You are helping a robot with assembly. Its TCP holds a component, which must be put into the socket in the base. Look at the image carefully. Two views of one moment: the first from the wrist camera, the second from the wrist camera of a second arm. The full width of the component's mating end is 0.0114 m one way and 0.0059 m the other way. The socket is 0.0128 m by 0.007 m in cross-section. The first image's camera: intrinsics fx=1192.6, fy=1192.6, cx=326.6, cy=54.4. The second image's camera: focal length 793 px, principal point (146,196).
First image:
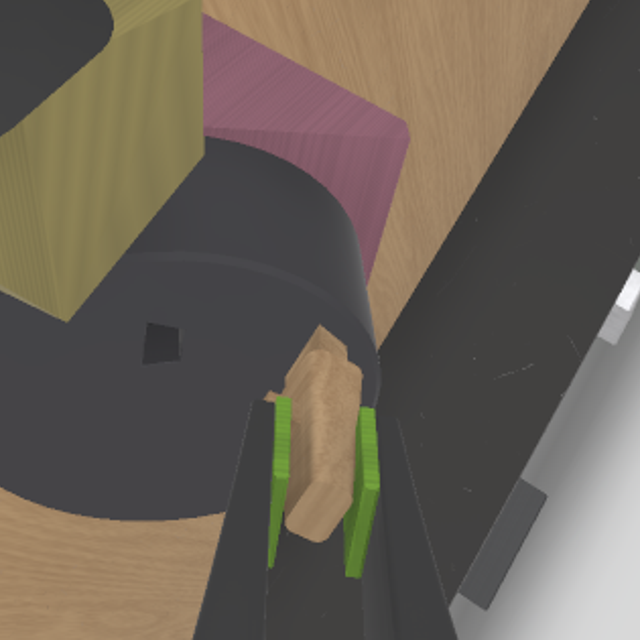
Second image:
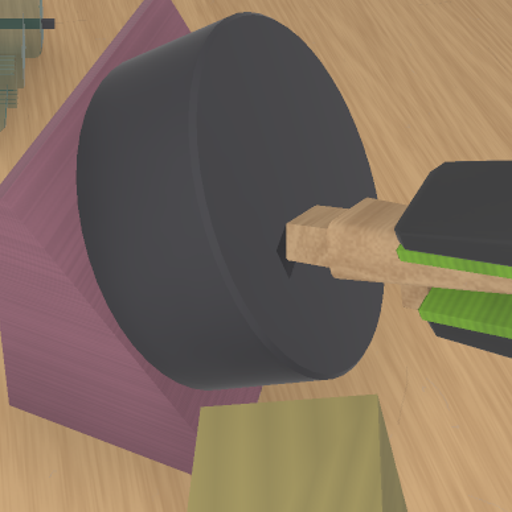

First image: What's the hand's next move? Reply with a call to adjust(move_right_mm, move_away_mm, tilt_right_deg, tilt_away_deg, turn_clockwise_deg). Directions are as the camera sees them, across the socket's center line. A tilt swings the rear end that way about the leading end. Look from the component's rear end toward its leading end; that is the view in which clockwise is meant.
adjust(-26.8, 21.7, 5, 19, -21)
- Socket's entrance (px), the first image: (163,345)
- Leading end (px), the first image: (318,356)
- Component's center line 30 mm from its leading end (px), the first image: (318,480)
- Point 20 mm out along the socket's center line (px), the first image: (163,438)
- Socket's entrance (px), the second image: (289,247)
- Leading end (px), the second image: (302,230)
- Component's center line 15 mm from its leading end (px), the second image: (384,241)
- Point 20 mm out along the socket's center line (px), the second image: (376,229)
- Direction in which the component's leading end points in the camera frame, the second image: [-0.69, -0.09, 0.72]
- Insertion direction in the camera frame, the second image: [-0.77, 0.22, 0.60]
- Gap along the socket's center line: 0.021 m
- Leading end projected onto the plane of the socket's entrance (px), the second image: (199,253)
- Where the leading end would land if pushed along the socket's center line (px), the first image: (306,257)
